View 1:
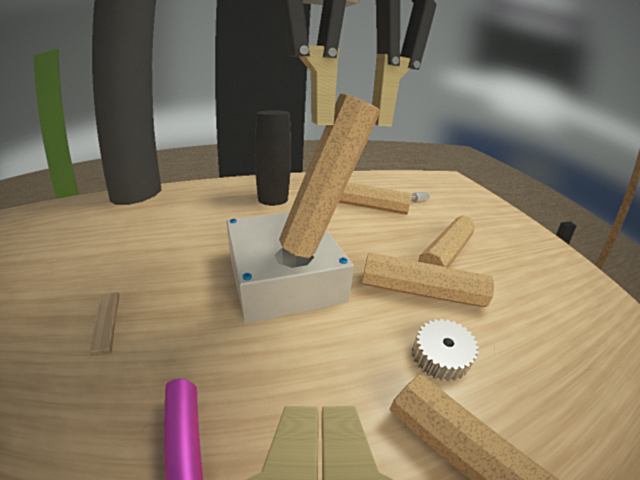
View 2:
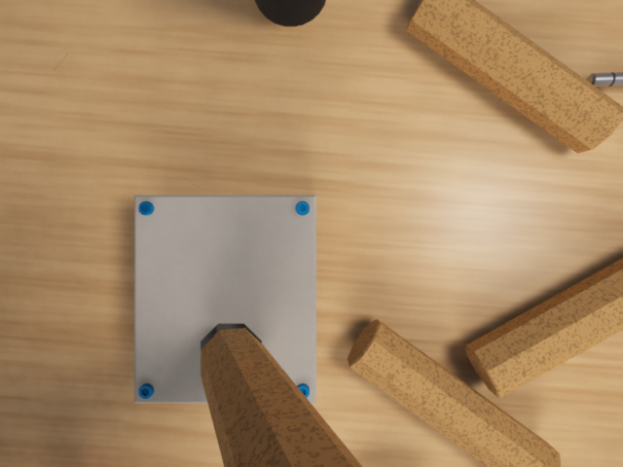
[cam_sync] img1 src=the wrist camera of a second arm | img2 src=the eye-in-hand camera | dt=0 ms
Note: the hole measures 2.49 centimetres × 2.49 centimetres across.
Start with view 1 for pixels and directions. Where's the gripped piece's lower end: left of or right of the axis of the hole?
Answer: right
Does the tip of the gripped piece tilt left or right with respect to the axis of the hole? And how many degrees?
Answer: 20° left
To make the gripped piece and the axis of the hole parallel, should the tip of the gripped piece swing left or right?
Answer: right
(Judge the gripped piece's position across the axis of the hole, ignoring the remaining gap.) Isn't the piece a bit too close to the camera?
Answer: No
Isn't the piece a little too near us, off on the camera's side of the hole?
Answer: No
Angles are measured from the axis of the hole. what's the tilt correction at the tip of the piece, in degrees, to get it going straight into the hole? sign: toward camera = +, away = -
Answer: -5°
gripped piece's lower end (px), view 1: (296, 247)
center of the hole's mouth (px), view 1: (294, 256)
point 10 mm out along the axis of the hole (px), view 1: (294, 243)
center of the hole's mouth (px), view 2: (231, 354)
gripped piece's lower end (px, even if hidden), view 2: (231, 358)
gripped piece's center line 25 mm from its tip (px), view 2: (244, 382)
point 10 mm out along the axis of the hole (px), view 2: (225, 362)
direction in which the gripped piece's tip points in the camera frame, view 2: [-0.35, -0.02, 0.94]
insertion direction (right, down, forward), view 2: [0.00, 0.00, 1.00]
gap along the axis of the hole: 6.5 mm
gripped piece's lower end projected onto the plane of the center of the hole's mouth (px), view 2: (235, 353)
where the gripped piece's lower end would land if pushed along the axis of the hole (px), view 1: (296, 255)
